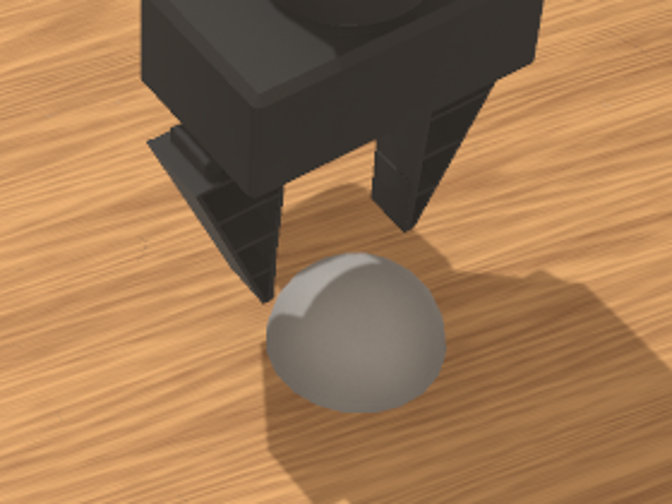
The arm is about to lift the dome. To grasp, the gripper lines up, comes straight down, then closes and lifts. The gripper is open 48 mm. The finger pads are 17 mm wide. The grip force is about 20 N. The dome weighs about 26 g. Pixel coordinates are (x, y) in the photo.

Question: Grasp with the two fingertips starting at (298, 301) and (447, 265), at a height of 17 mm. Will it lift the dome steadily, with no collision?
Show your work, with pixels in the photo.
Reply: Way in: a finger hits the dome at (308, 312).
Answer: No
